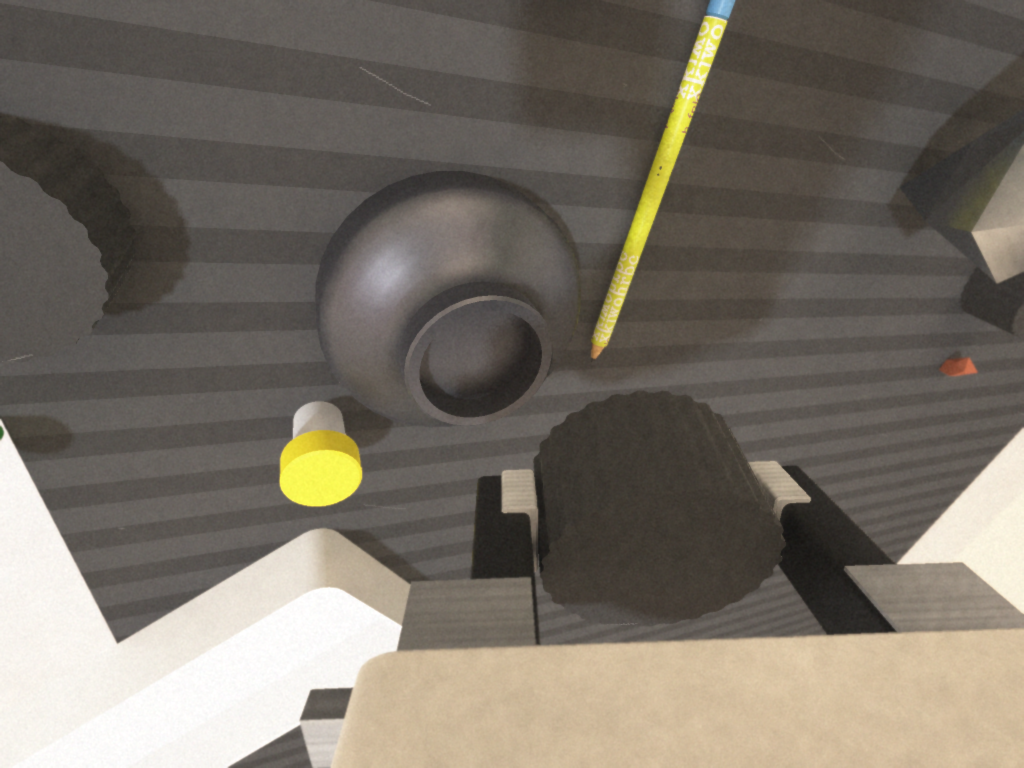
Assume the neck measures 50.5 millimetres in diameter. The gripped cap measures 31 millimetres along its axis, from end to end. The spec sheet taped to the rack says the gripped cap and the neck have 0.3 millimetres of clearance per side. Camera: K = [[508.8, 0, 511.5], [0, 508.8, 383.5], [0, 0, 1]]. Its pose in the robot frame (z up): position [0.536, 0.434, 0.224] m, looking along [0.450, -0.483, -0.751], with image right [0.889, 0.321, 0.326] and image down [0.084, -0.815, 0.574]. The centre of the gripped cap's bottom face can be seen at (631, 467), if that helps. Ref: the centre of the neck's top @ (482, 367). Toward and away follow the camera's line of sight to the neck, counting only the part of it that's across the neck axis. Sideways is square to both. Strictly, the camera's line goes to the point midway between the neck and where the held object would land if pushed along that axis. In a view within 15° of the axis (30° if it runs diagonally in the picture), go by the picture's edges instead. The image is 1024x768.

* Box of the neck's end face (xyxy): [408, 300, 551, 425]
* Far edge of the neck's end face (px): (513, 411)
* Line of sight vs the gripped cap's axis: 49°
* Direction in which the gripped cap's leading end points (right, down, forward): [-0.03, -0.62, 0.79]
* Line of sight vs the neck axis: 38°
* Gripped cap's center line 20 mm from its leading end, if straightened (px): (672, 524)
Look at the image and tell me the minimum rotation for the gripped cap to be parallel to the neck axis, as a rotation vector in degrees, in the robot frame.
[-7, 16, 0]
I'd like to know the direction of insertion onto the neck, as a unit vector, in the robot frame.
[0.00, 0.00, -1.00]
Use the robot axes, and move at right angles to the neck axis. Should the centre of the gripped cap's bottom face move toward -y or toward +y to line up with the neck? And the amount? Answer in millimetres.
2.3 mm -y
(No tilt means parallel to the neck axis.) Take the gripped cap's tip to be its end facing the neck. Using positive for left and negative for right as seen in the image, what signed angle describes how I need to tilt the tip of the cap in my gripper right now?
16°
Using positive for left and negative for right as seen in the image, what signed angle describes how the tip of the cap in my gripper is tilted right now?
-16°
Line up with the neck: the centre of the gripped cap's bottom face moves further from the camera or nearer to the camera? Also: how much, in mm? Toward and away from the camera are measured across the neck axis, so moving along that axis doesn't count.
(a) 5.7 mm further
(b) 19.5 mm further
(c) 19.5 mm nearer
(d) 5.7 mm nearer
c
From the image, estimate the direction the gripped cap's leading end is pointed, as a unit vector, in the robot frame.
[0.28, 0.12, -0.95]
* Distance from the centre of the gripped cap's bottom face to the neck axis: 29.4 mm
